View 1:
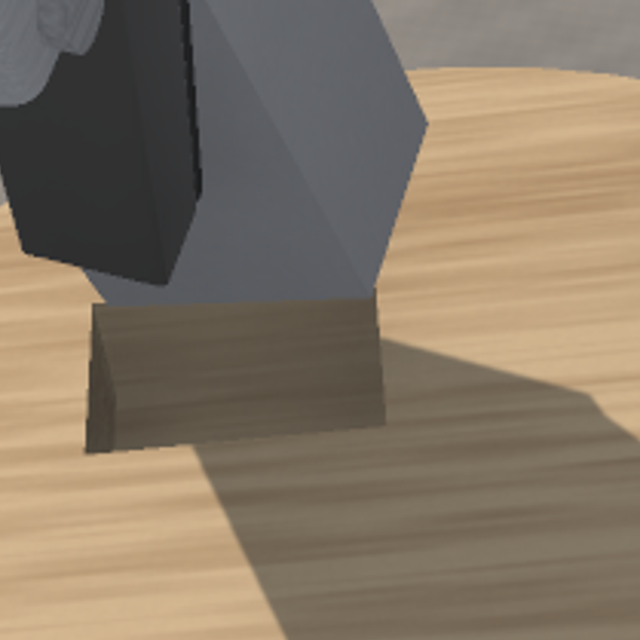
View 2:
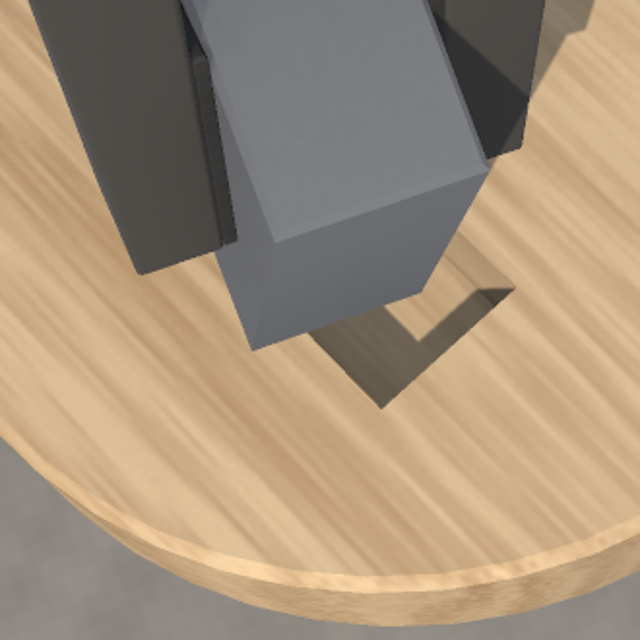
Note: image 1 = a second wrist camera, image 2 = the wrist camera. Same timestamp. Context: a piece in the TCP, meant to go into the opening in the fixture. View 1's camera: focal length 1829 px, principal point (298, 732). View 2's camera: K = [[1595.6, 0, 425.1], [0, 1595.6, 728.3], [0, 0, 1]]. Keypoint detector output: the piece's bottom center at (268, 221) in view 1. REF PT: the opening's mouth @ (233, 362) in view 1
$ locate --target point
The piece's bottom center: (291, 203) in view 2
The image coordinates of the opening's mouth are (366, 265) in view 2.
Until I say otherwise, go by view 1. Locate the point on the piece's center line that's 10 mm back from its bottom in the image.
(210, 123)
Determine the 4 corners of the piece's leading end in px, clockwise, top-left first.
(179, 153), (422, 134), (368, 296), (119, 305)
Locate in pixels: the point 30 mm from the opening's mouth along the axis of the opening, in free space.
(170, 17)
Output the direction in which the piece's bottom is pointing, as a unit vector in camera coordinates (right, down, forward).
[0.39, 0.45, 0.80]
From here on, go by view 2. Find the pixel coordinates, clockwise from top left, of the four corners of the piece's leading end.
(166, 114), (327, 63), (412, 290), (255, 345)
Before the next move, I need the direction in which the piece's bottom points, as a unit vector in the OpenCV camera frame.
[-0.16, 0.00, 0.99]
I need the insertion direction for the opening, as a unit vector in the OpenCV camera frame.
[0.10, 0.17, 0.98]
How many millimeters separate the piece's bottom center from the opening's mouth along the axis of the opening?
10.5 mm
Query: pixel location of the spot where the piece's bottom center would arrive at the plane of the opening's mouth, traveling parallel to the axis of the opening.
(312, 259)
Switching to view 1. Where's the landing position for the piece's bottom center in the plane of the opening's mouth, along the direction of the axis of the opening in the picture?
(284, 328)
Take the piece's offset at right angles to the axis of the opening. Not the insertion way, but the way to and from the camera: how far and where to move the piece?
2.8 mm closer to the camera
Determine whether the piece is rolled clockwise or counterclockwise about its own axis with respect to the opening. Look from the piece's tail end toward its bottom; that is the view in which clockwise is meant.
Clockwise
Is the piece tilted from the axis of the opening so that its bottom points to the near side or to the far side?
Far side
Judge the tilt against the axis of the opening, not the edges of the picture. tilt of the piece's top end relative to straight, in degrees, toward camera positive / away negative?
+3°
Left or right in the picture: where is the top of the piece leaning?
Left
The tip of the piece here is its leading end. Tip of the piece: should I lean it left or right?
Left.
